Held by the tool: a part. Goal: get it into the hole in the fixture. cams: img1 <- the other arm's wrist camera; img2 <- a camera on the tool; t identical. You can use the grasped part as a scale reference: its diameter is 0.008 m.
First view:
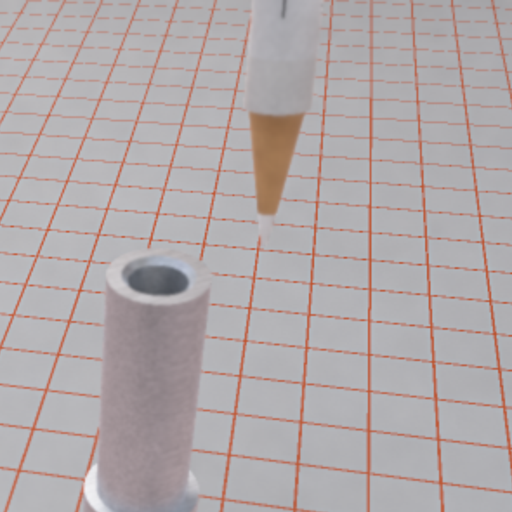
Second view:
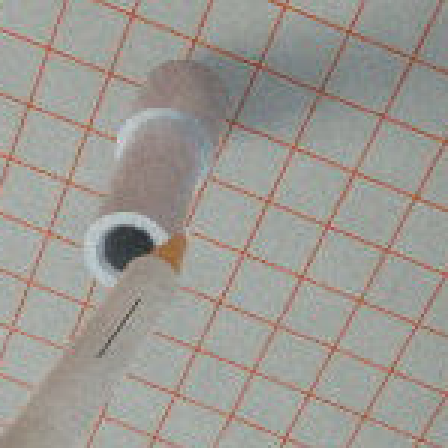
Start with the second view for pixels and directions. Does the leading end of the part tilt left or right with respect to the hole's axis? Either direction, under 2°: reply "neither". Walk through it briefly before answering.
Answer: Leading end at (189, 227)
50 mm back along its center line: (66, 403)
If it were straight, that would be at (135, 417)
The difference has a component of 69.8 px left
At about 8.55 px/mm, that's 69.8 / 8.55 = 8.2 mm
Its tail end leans asin(8.2 / 50) = 9° that way, so its leading end points right
=> Right
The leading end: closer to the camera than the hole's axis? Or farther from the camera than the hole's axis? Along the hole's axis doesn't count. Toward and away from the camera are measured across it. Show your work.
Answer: The second view: leading end at (189, 227), hole at (128, 253)
The first view: leading end at (263, 245), hole at (158, 275)
Let g be the gap along the axis, d the offset away from the second view's camera, and s the offset to the right in the second view
s ≈ 7.8 mm
In the second view it looks -6.7 mm out along the axis: 0.49 g + 0.87 d - 0.03 s = -6.7
In the first view it looks 4.6 mm out along the axis: 0.85 g - 0.53 s = 4.6
Solving: g = 10.3 mm, d = -13.2 mm
=> Closer
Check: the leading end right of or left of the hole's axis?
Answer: Right
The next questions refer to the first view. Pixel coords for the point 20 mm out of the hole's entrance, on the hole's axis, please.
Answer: (169, 144)
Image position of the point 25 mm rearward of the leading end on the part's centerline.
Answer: (283, 45)
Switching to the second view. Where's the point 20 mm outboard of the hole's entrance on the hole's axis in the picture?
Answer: (106, 314)
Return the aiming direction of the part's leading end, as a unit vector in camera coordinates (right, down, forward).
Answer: [0.33, -0.41, 0.85]
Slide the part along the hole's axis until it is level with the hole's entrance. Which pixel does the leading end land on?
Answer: (197, 198)
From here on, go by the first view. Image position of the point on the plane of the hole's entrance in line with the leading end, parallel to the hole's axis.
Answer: (254, 311)
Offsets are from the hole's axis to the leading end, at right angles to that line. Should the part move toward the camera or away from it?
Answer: away
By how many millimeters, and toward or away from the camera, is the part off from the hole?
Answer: 7.3 mm toward the camera.
